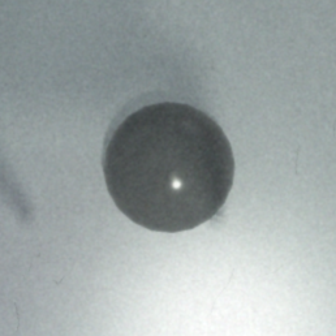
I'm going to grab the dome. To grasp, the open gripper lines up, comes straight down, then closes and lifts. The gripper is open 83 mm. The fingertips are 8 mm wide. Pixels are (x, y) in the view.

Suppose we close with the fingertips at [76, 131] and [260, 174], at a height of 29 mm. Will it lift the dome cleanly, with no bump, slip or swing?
No.
